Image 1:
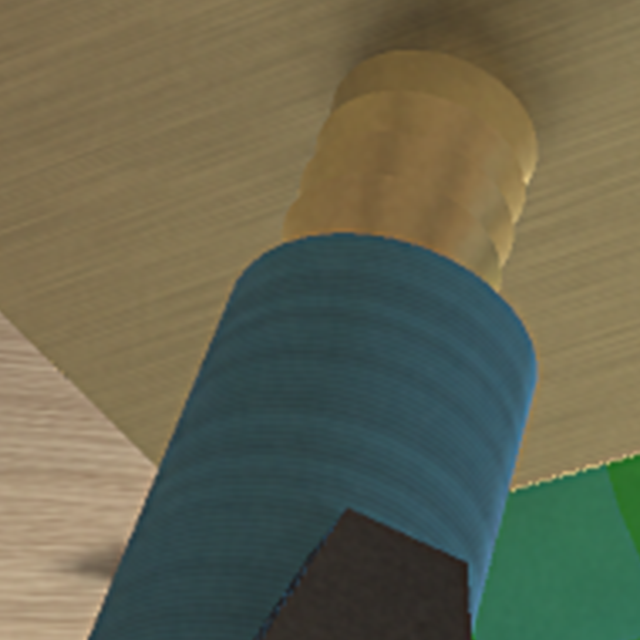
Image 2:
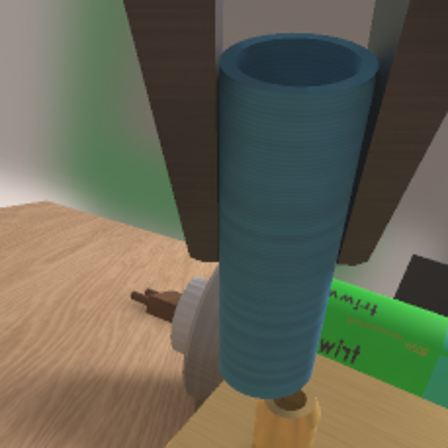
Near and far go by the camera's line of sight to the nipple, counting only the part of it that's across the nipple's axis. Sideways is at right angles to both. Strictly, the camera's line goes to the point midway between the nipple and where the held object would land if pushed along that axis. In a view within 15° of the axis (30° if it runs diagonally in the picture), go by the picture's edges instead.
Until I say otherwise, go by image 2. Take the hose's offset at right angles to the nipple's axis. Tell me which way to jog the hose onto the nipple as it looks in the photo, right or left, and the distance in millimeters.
Right, 6.2 millimeters
